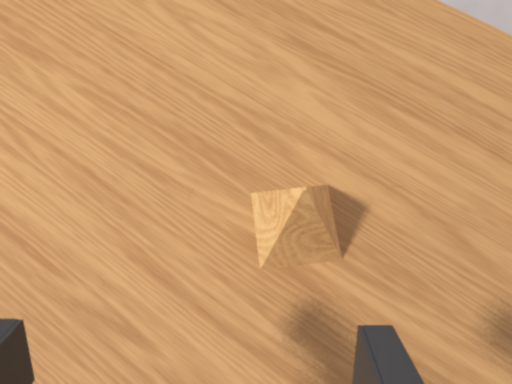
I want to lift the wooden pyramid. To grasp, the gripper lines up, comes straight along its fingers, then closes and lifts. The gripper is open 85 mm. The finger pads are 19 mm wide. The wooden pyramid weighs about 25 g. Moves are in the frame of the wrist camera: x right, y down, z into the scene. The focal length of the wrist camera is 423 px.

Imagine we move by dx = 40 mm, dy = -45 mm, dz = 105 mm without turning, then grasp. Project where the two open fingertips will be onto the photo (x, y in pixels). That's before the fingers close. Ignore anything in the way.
(218, 185) and (385, 188)

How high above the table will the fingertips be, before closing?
37 mm

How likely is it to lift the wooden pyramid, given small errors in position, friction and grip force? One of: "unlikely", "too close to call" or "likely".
likely

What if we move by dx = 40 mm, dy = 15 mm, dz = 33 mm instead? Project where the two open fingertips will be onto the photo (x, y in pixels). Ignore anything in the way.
(199, 358) and (450, 363)
